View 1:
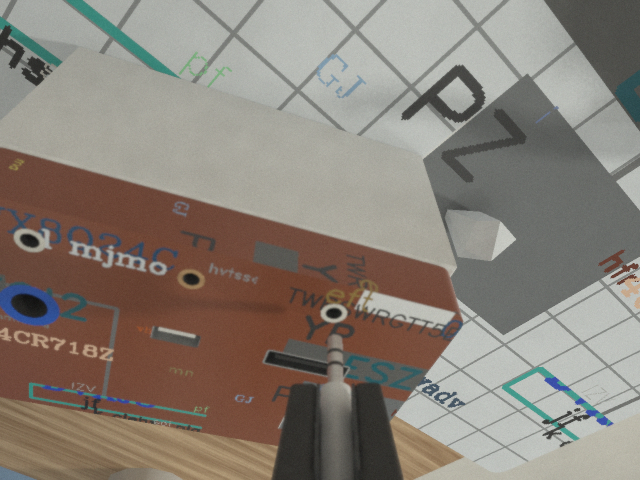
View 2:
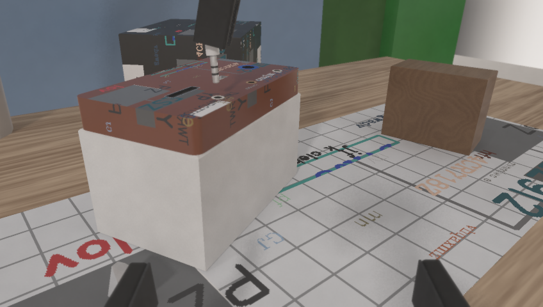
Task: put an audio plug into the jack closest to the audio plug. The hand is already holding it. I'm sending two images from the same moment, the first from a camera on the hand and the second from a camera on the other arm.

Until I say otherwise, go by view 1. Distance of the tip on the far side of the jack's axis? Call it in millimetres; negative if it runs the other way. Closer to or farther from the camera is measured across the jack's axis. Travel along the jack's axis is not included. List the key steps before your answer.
View 1: tip at [334, 337], jack at [333, 313]
View 2: tip at [216, 83], jack at [217, 97]
Let g be the gap along the axis, d the offset away from view 1's camera, and s the offset to the right in view 1
s ≈ 0.0 mm
In view 1 it looks 5.8 mm out along the axis: 0.73 g + 0.69 d = 5.8
In view 2 it looks -0.5 mm across the axis (right is positive): -0.98 d - 0.2 s = -0.5
Solving: g = 7.5 mm, d = 0.5 mm
So: 0.5
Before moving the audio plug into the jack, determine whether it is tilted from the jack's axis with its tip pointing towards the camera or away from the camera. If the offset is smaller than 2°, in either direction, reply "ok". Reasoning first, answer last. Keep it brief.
Tip at [334, 337]
30 mm back along its center line: [336, 461]
If it were straight, that would be at [339, 455]
The difference has a component of 6.7 px away from the camera
At about 2.63 px/mm, that's 6.7 / 2.63 = 2.5 mm
Its back end leans asin(2.5 / 30) = 5° that way, so its tip points towards the camera
So: towards
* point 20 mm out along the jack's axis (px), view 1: [336, 379]
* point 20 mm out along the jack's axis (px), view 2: [216, 57]
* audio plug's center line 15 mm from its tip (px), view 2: [212, 52]
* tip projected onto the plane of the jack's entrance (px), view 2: [216, 97]
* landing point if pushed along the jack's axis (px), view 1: [333, 314]
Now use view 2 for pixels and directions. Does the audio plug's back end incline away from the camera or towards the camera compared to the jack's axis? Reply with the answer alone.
away
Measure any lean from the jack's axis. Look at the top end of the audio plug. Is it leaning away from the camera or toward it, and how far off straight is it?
Away from the camera, 2 degrees
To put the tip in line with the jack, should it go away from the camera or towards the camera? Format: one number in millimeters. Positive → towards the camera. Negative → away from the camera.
0.1
